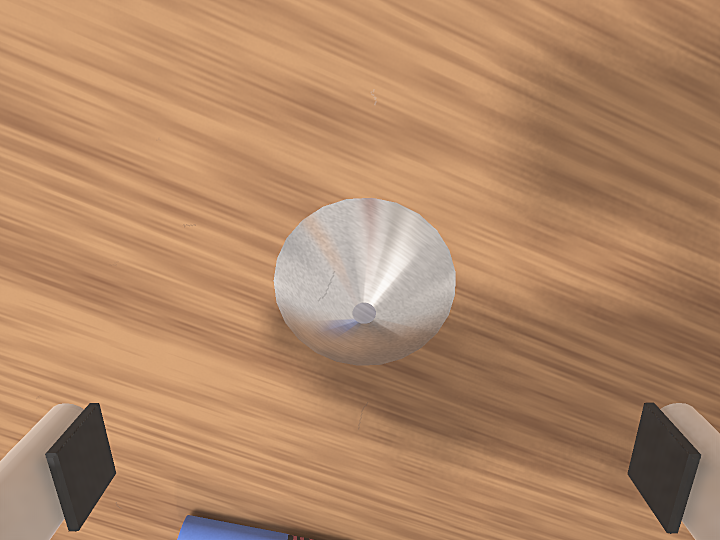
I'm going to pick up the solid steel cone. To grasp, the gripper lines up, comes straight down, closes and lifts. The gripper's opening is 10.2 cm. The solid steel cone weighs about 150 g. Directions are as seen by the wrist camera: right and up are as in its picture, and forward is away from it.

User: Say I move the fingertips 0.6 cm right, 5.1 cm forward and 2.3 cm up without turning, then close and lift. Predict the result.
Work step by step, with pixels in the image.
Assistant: Open fingertips: (216, 302) and (555, 300)
Their height above the table: 1.1 cm
Way in: clear.
The fingers overlap it by 0.8 cm from their tips.
They meet a corner or a slope.
That's too steep for friction to hold.
Answer: It slips out of the fingers as they lift.

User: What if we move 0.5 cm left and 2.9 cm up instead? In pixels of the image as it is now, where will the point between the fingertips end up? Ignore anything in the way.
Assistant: (344, 287)

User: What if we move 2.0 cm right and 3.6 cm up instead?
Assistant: (472, 254)

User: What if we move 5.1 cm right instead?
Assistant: (632, 438)

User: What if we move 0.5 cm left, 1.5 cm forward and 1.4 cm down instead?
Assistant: (346, 478)

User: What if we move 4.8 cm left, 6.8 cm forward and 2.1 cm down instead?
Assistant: (222, 431)

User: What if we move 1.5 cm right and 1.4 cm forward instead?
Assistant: (436, 416)

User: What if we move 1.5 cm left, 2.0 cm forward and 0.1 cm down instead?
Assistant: (304, 414)
